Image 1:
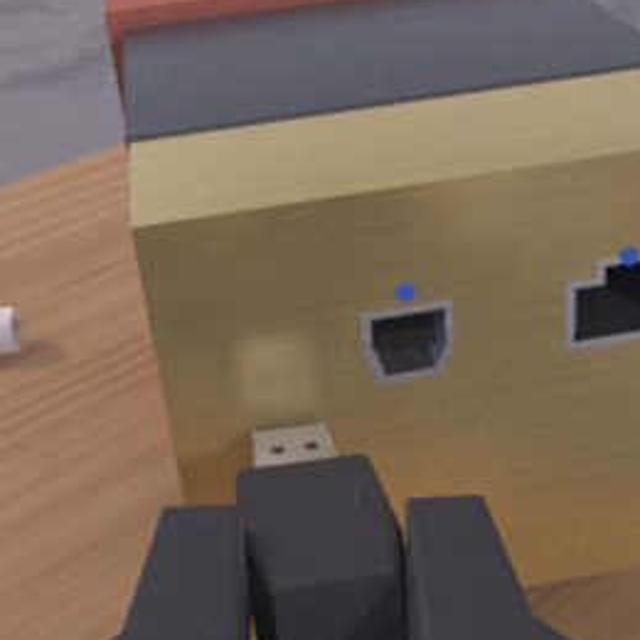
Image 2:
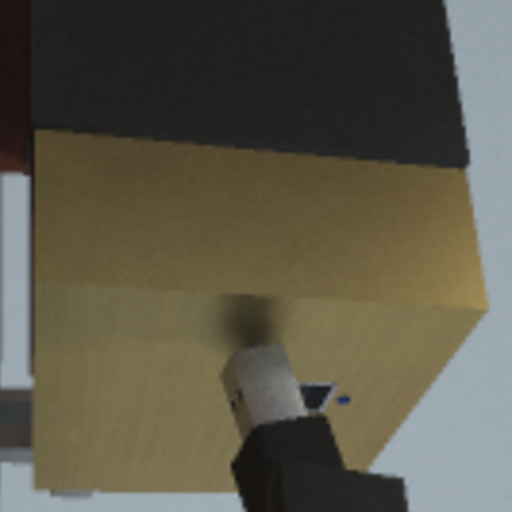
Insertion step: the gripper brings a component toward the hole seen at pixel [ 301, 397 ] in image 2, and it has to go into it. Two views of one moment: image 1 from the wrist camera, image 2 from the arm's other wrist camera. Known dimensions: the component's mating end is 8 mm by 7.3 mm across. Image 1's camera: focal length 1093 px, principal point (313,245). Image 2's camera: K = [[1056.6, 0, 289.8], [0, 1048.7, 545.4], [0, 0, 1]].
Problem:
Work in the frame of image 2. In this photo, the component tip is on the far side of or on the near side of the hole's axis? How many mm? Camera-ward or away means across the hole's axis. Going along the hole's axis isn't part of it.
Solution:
17 mm to the near side
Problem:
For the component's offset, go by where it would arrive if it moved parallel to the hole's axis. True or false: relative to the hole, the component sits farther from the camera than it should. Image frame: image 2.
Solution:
False
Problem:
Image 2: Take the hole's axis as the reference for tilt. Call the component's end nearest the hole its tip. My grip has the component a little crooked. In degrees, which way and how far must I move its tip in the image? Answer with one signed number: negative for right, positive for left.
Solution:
-13°
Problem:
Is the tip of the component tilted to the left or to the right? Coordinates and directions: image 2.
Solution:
The tip is tilted to the left.
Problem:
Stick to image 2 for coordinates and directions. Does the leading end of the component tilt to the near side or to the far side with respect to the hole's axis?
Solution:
near side
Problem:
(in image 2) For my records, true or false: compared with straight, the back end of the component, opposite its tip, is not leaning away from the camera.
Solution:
False
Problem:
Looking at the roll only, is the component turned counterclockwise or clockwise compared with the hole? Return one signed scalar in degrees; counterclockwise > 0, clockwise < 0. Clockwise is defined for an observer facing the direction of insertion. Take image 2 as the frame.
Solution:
-3
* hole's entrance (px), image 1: (409,343)
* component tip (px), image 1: (290,458)
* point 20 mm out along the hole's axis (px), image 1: (458,458)
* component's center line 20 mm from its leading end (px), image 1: (317,546)
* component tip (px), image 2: (249,359)
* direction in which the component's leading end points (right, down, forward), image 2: [-0.31, -0.92, 0.23]
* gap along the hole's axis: 2 mm
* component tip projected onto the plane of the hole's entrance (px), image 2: (248,346)
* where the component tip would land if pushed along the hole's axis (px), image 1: (288,446)
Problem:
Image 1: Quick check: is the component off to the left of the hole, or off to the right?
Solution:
It's off to the left.
